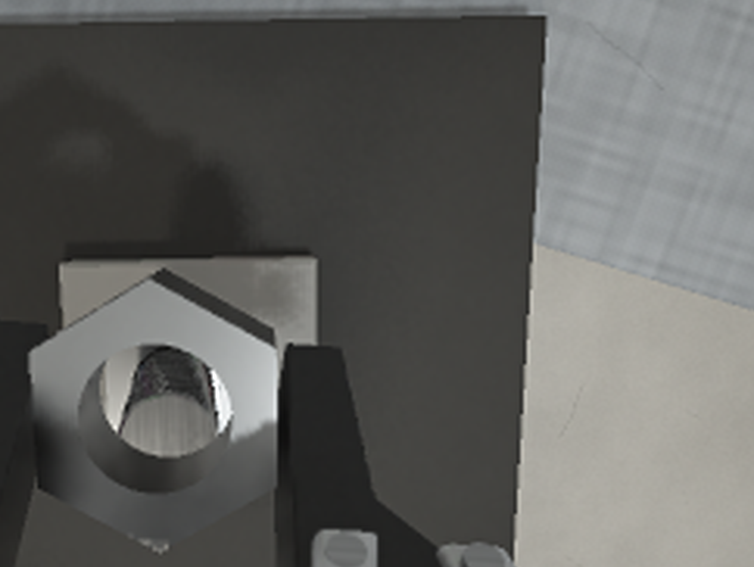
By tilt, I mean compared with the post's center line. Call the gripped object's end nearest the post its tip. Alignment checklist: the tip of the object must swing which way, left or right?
left

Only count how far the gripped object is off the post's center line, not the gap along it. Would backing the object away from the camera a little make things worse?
No
